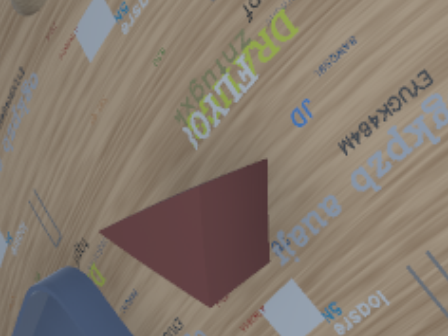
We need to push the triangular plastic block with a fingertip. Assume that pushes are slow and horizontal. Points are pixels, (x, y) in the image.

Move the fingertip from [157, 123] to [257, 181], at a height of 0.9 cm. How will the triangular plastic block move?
It slides, and turns clockwise by about 25° (seen from above).
